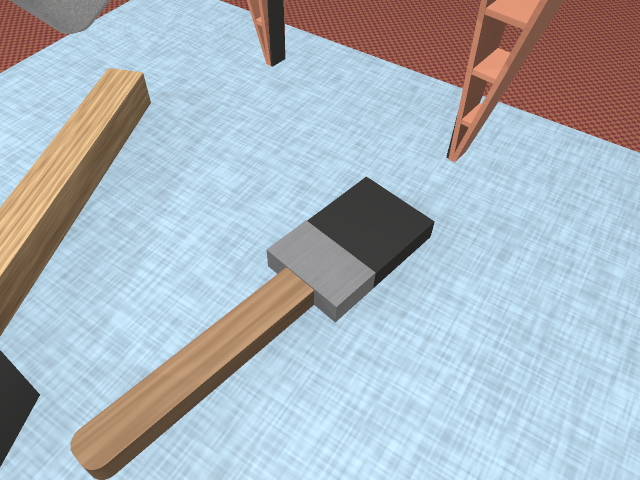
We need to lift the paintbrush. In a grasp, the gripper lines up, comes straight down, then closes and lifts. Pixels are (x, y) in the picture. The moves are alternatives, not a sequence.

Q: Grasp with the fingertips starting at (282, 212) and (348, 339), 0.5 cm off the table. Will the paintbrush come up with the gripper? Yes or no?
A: Yes

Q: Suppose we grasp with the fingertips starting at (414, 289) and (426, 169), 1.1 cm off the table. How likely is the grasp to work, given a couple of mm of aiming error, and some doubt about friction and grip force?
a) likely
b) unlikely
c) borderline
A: b

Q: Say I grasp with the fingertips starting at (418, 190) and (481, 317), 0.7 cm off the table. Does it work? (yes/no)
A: no

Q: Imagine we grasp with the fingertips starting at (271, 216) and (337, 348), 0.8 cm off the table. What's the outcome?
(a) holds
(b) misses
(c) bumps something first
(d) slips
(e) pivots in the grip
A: a

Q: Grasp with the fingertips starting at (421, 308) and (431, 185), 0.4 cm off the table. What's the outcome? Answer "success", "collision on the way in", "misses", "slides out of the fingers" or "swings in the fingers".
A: slides out of the fingers

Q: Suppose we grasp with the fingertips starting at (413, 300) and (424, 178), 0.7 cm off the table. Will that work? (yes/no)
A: no
